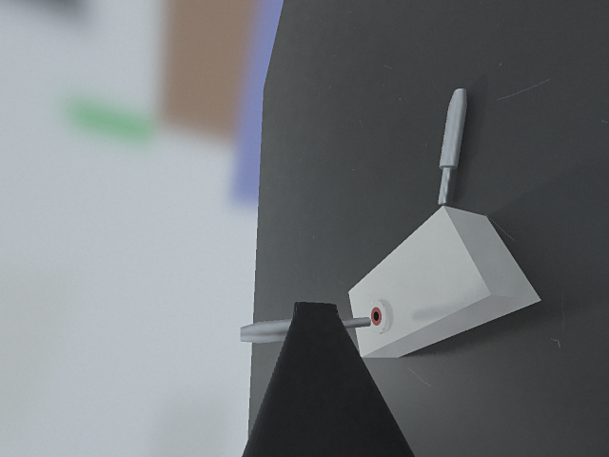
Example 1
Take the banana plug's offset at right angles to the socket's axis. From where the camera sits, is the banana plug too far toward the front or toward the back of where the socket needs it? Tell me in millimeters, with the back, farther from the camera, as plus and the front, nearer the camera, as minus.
-7 mm

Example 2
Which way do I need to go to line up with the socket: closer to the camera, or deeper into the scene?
Deeper into the scene.

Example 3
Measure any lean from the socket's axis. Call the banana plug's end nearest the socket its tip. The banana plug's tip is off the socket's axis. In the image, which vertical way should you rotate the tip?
Down

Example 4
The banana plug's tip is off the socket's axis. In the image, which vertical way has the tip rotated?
Up

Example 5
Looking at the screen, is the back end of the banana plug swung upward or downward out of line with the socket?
downward

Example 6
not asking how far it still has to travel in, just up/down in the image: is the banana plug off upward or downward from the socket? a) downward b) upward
a

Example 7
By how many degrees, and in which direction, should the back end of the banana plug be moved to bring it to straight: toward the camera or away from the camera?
6°, toward the camera

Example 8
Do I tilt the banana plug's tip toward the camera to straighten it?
No.
